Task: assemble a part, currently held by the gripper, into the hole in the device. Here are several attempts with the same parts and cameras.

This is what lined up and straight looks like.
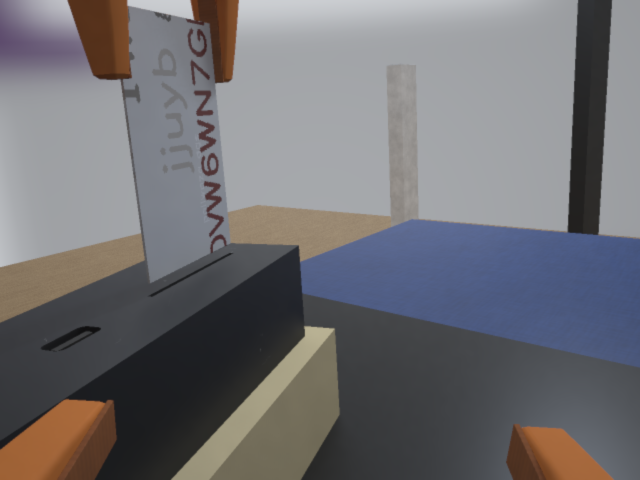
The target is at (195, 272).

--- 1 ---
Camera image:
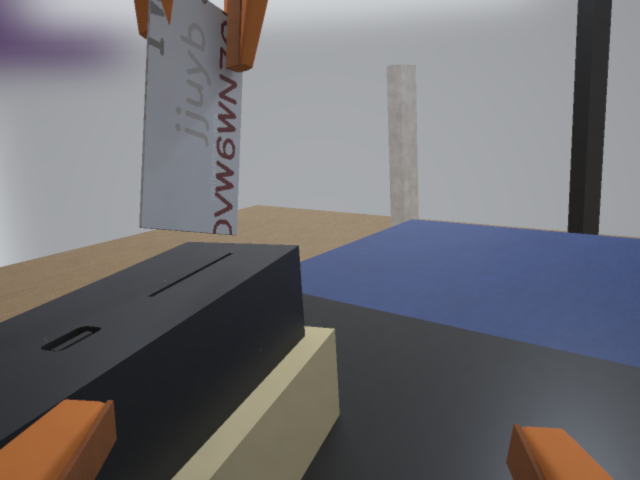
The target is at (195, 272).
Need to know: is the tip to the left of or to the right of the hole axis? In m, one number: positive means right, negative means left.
0.0010
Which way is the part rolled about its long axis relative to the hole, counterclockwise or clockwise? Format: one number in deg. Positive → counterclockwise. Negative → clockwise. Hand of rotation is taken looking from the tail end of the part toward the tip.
-5
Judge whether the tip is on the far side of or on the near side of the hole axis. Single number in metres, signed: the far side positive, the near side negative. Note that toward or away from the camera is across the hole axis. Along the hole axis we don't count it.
-0.0026
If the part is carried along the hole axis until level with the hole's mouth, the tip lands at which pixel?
(198, 273)
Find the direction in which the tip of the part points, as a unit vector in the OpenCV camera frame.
[-0.03, 1.00, -0.03]

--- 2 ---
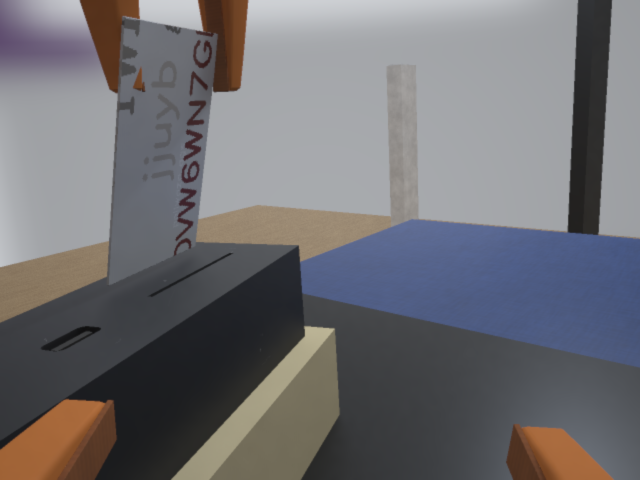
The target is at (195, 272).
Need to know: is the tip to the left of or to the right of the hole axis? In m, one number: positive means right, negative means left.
-0.0139
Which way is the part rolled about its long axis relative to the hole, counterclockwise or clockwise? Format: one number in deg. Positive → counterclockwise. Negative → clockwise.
0
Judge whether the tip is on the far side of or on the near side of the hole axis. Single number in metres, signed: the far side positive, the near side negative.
0.0102
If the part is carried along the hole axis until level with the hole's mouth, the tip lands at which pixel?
(156, 270)
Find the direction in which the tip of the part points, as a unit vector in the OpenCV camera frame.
[-0.17, 0.94, 0.31]

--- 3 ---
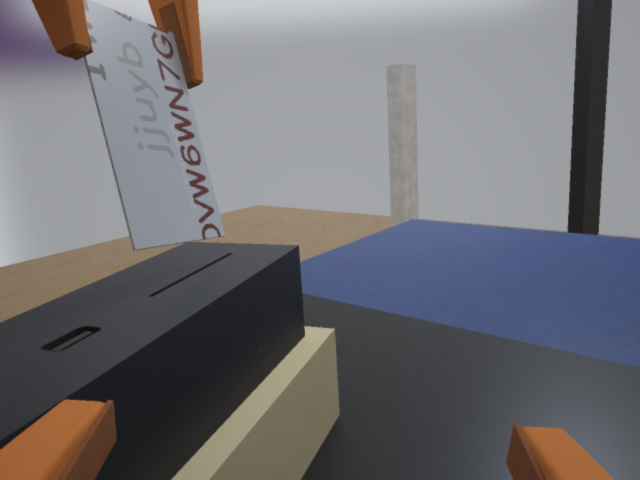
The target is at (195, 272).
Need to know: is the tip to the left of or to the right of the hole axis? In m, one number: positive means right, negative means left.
-0.0025
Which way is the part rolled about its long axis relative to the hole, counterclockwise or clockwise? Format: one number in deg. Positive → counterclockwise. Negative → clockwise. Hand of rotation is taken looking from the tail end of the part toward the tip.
-1
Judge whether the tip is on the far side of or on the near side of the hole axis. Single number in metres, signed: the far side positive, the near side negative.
-0.0006
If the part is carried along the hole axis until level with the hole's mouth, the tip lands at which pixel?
(188, 273)
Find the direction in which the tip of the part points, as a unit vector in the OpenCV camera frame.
[0.25, 0.97, -0.01]

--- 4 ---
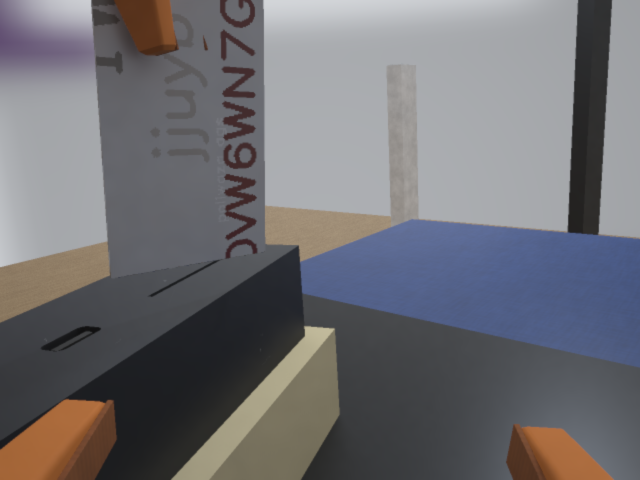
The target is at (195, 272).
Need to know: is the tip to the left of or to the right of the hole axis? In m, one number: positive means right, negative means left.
0.0002
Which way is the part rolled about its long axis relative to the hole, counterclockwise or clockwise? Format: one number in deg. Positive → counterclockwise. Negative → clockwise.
-30
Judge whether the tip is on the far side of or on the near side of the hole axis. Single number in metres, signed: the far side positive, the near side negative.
-0.0283
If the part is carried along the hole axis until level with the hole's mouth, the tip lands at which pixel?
(198, 295)
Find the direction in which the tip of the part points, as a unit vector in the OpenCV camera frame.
[-0.02, 0.98, 0.22]

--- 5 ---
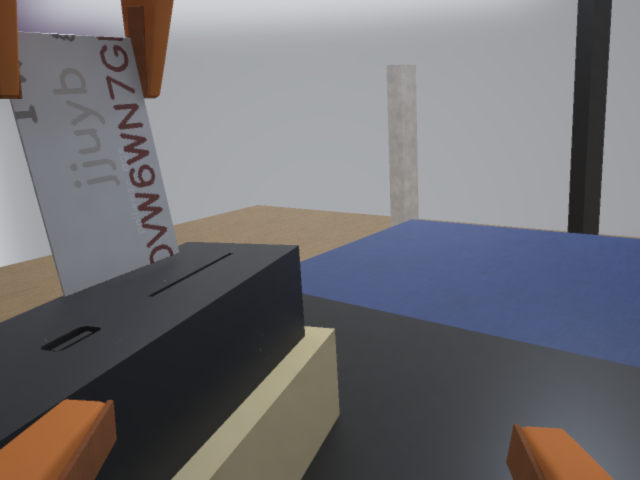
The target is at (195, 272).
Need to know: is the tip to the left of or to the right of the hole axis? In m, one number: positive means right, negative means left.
-0.0241
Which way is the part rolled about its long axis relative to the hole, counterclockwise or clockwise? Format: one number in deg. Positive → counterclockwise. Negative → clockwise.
-10
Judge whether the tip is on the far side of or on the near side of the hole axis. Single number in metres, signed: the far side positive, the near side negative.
0.0091
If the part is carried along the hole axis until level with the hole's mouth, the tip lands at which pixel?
(128, 274)
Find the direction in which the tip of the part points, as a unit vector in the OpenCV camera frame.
[0.17, 0.97, 0.19]

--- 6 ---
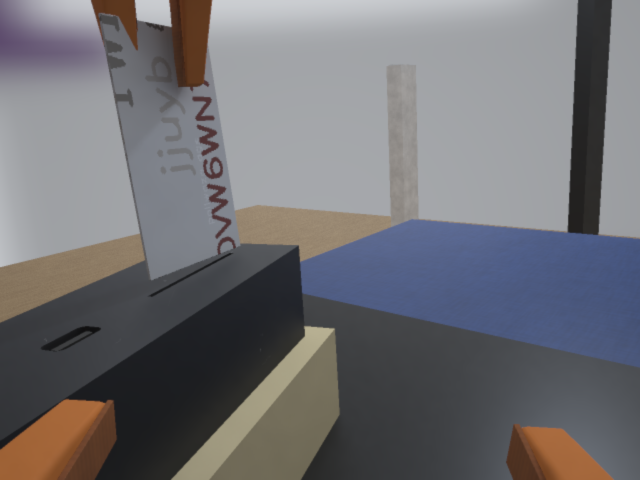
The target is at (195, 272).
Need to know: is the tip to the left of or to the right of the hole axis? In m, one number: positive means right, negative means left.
0.0020
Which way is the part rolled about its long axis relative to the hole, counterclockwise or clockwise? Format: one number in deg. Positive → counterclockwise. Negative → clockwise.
-5
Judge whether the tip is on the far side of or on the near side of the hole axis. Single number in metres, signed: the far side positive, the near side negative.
0.0034
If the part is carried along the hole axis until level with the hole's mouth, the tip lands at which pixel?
(200, 269)
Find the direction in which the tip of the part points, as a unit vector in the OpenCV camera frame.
[0.13, 0.98, 0.16]

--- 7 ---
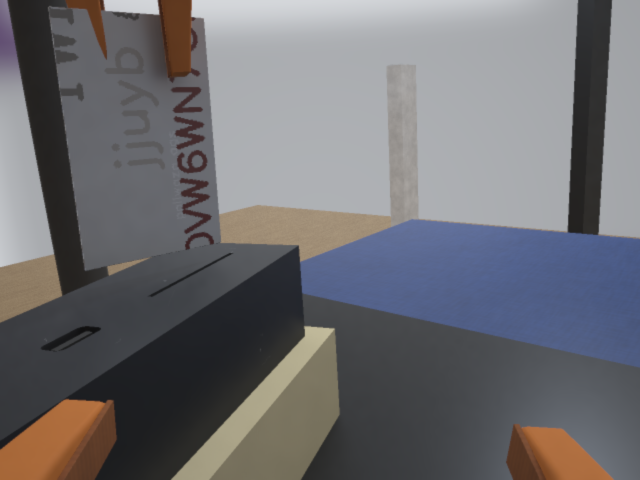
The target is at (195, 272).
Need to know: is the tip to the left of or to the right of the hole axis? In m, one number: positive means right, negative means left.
-0.0126
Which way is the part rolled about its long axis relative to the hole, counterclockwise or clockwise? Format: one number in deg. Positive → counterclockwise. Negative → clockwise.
-30
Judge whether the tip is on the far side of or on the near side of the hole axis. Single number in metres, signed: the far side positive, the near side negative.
0.0089
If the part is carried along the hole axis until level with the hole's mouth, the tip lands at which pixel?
(160, 270)
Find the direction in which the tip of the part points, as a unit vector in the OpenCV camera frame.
[0.03, 0.97, 0.24]
